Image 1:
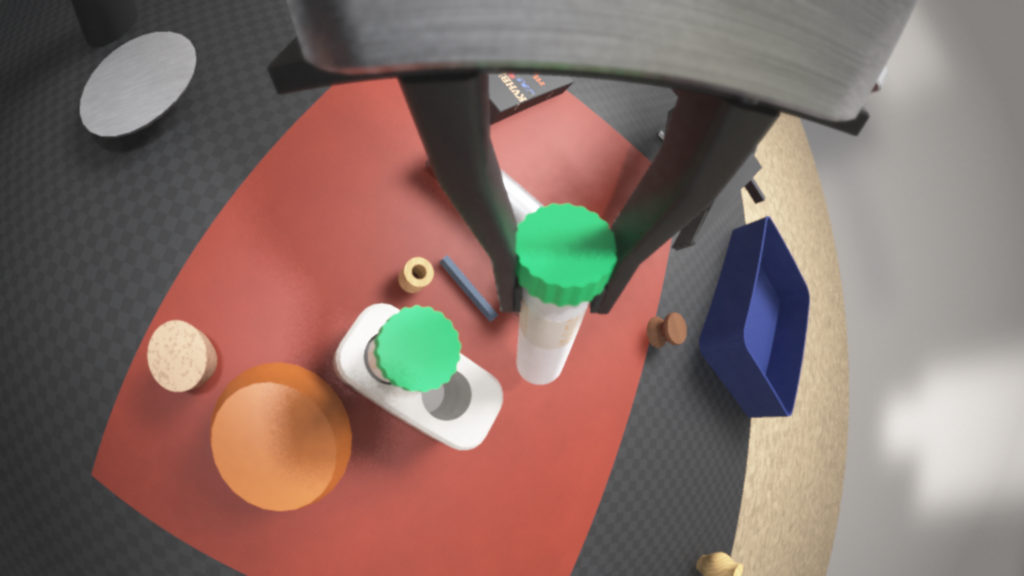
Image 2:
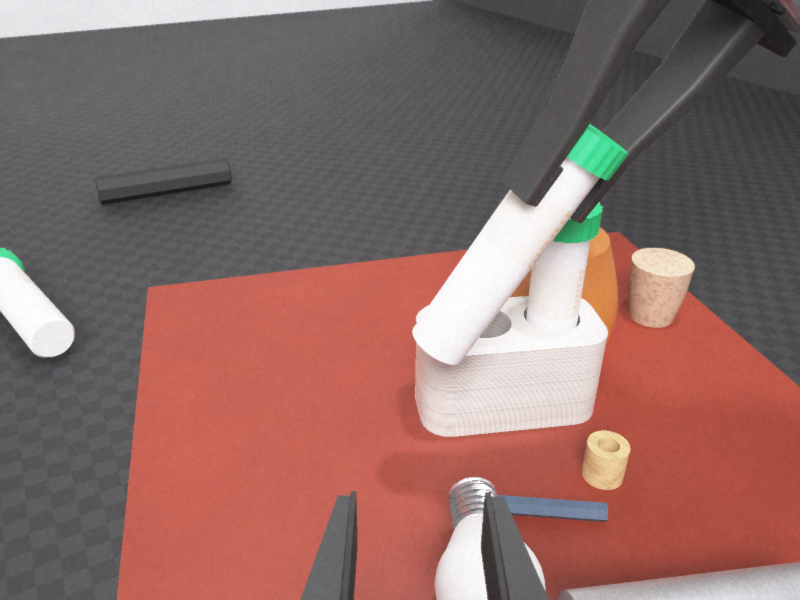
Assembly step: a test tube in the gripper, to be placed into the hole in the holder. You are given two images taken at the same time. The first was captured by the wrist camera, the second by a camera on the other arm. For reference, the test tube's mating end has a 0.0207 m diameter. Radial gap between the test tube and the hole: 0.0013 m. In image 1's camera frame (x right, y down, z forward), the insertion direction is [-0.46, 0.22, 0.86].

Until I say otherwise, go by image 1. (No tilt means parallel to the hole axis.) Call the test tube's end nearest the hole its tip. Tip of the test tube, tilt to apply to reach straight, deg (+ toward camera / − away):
27°
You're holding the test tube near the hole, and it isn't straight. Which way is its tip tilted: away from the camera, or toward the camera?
away
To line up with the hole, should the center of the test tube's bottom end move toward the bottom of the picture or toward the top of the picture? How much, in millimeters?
down, 13 mm
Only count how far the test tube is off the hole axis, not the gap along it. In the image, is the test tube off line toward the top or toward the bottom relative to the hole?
Toward the top
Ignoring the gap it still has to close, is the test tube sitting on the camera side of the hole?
No
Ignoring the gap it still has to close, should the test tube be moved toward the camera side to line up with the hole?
Yes
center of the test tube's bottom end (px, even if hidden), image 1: (539, 363)
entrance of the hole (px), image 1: (447, 394)
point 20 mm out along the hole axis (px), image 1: (463, 396)
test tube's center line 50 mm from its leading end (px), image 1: (550, 314)
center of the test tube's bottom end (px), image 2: (435, 346)
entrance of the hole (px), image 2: (483, 321)
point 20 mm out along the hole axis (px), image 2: (486, 279)
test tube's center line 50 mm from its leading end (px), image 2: (517, 234)
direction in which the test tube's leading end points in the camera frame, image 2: [-0.51, 0.76, 0.39]
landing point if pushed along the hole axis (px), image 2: (434, 375)
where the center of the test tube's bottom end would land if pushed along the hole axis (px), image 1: (525, 364)
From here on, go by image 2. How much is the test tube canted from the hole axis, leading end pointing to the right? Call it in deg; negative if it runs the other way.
-30
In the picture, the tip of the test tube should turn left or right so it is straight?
right
